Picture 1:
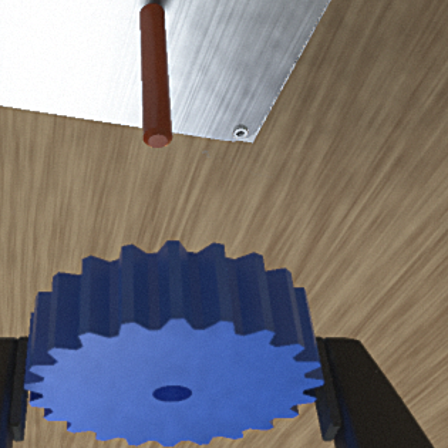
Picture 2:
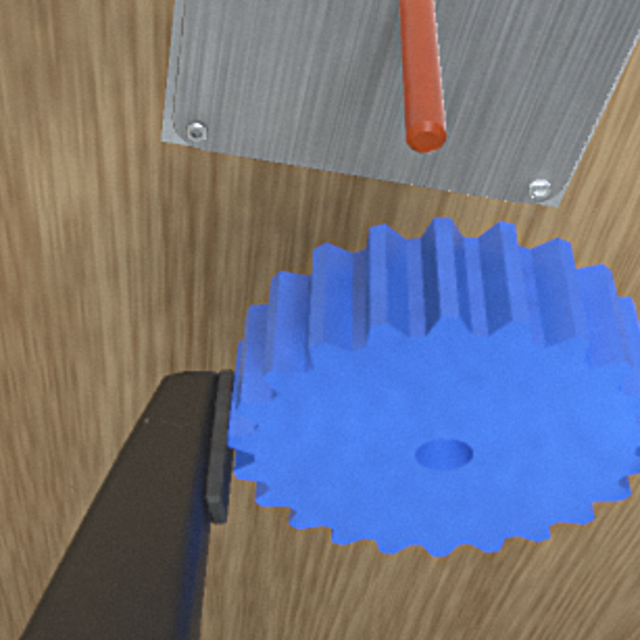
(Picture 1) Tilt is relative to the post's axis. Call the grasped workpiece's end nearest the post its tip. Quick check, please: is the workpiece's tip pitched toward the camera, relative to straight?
No

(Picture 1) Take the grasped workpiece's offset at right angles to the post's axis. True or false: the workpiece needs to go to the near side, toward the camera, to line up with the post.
True
